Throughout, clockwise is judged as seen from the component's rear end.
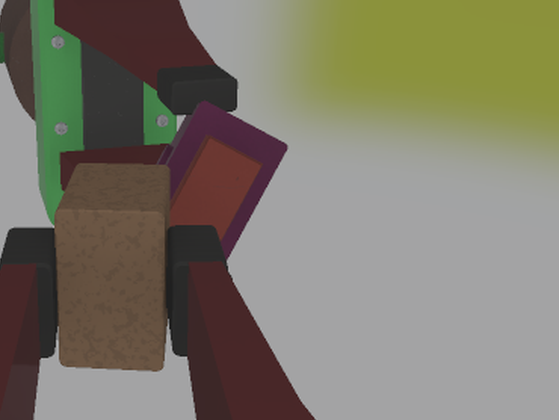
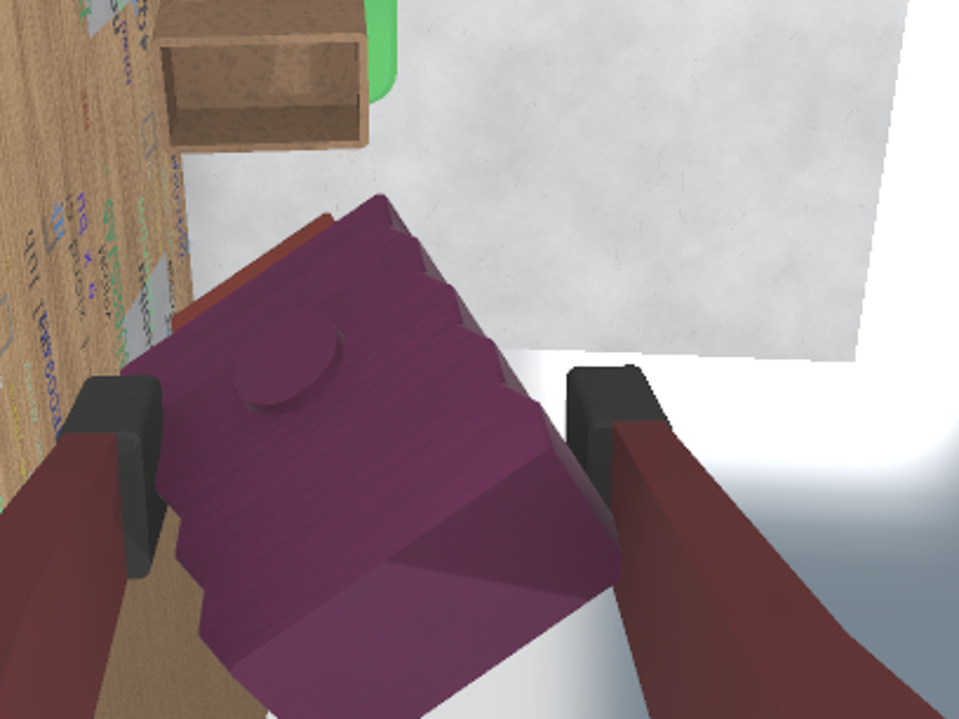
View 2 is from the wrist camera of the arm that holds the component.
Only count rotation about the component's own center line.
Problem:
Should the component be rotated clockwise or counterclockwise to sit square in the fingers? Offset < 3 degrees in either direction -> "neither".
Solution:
clockwise
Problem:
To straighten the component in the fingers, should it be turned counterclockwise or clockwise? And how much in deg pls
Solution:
29 degrees clockwise
